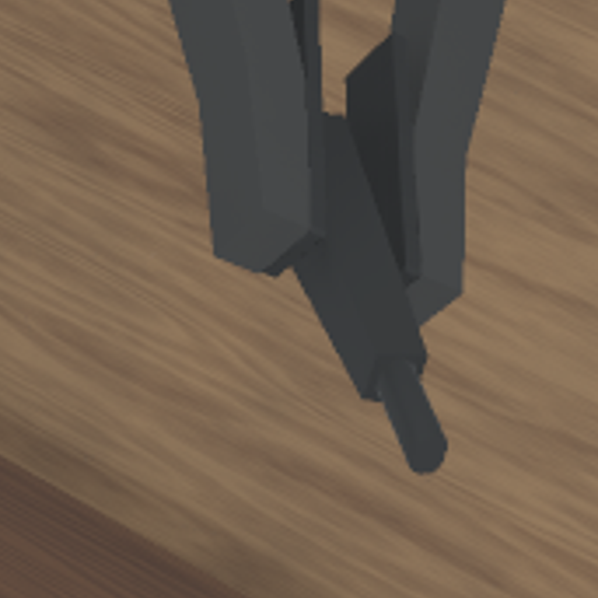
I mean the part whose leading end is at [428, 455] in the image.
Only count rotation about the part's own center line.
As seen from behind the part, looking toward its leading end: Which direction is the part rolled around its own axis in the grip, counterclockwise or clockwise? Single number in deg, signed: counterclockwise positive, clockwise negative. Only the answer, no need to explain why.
-19

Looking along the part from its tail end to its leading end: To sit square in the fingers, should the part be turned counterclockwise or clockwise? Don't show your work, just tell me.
Counterclockwise

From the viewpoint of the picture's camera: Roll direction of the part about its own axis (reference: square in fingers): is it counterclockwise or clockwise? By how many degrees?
Counterclockwise, 19°

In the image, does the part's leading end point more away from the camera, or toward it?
Toward
